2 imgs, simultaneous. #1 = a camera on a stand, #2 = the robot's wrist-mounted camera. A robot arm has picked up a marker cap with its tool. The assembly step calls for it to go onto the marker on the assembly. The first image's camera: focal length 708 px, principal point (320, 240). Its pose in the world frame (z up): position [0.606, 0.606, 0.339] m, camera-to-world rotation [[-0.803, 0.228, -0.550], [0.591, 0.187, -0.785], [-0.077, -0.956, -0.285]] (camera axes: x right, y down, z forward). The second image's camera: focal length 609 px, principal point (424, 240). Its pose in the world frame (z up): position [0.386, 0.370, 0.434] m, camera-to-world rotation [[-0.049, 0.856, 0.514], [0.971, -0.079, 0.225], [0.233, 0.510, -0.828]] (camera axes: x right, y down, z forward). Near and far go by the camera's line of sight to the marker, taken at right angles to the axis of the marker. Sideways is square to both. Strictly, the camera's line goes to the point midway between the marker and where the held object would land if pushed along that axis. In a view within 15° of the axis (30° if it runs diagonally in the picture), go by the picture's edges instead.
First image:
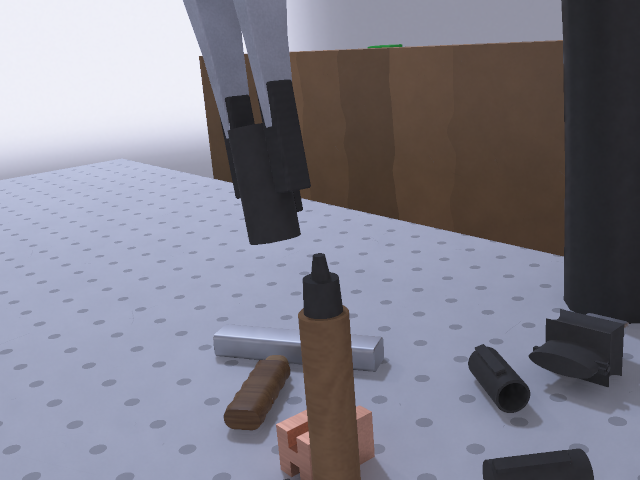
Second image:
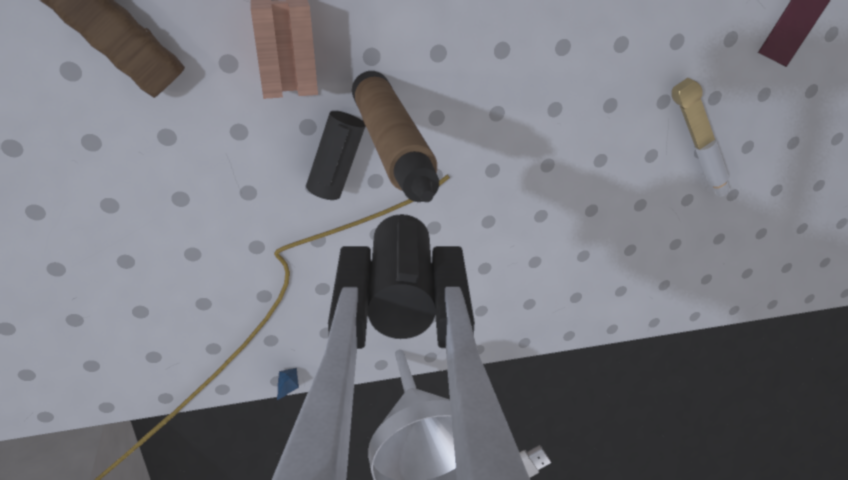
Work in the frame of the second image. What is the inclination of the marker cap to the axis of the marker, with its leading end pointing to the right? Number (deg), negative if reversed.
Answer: +10
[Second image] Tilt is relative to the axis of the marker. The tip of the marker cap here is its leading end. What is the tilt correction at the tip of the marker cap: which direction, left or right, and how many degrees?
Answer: Left, 10°
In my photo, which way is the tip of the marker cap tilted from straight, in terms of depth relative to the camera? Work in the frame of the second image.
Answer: Away from the camera
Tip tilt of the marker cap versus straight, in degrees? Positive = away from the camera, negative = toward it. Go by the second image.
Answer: +6°
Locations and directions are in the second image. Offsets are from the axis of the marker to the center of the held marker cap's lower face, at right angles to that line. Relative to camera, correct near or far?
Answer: Near
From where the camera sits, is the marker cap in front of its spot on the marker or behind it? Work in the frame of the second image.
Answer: behind
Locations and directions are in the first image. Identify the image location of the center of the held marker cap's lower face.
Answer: (275, 239)
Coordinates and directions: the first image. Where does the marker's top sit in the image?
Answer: (318, 255)
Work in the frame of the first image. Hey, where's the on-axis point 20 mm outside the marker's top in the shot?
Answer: (314, 198)
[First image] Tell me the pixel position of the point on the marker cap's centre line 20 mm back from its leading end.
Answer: (264, 181)
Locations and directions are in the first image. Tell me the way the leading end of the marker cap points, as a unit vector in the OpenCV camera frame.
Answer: [0.18, 0.98, 0.11]
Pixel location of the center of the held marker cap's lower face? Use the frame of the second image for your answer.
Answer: (401, 238)
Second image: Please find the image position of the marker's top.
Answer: (427, 196)
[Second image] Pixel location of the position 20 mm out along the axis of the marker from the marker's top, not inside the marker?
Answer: (443, 227)
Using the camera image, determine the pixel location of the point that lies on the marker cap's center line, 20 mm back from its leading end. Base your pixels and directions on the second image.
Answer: (401, 273)
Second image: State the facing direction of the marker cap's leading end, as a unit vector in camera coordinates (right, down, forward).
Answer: [-0.03, -0.50, 0.87]
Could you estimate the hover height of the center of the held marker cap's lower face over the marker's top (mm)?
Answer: 6.3
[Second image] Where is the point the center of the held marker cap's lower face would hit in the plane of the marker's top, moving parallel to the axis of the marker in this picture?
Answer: (397, 228)
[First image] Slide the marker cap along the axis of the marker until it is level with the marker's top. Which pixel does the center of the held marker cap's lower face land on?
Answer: (277, 257)
